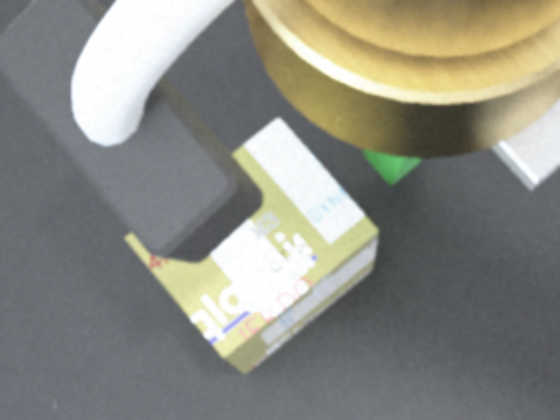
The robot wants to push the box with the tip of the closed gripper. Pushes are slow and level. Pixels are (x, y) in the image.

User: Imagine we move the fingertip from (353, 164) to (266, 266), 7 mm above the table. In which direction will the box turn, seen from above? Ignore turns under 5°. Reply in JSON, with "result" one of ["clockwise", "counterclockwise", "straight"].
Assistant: {"result": "straight"}
